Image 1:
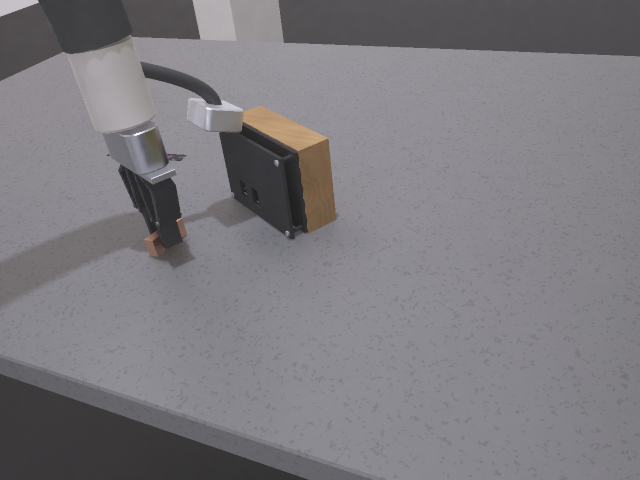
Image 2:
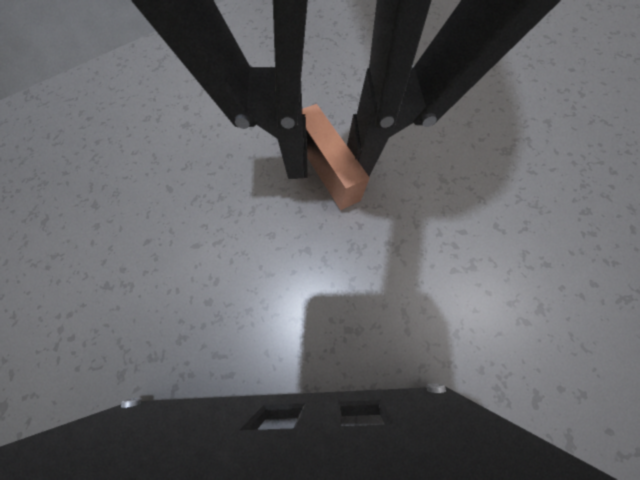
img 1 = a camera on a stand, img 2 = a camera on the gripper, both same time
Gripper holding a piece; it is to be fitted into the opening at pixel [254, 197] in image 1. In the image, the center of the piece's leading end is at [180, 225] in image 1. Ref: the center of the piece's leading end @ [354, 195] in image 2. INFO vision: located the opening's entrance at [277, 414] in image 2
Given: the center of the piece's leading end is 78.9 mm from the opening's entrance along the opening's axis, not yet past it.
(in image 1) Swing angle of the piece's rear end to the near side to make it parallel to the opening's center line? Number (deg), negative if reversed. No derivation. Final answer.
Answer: -22.5

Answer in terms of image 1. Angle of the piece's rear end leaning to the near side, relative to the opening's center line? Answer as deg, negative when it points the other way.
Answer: 22.5

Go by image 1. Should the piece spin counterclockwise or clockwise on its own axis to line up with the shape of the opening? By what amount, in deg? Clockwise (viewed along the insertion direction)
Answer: Clockwise, 6.6 deg

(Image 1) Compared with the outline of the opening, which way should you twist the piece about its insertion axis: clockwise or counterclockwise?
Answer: Twist it clockwise.

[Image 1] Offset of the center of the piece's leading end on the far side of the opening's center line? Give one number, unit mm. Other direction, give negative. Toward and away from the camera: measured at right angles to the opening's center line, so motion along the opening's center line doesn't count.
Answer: 34

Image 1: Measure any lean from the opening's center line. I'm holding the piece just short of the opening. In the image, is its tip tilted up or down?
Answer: Up
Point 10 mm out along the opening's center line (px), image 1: [247, 200]
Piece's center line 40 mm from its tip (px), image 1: [156, 244]
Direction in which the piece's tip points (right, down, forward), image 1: [0.47, -0.51, 0.72]
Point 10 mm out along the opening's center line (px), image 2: [277, 376]
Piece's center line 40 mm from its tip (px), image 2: [313, 134]
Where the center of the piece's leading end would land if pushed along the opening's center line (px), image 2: [378, 396]
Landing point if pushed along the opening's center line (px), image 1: [242, 197]
